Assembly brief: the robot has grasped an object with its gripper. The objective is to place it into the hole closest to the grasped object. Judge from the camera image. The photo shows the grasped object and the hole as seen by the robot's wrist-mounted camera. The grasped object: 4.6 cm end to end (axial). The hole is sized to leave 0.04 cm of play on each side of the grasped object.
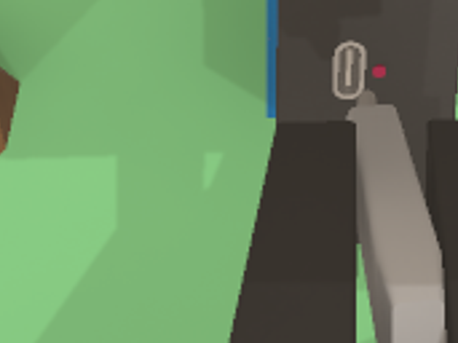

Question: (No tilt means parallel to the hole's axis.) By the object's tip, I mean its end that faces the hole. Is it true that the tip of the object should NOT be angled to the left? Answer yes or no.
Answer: yes
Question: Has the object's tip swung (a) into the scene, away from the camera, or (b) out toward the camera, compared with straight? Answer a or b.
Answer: a
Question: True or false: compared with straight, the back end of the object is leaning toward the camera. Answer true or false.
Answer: true
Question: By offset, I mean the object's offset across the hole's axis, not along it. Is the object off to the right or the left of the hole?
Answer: It's off to the right.
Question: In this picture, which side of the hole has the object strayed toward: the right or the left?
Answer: It has strayed toward the right.
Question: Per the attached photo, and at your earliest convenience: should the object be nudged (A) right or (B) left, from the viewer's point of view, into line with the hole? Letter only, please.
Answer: B
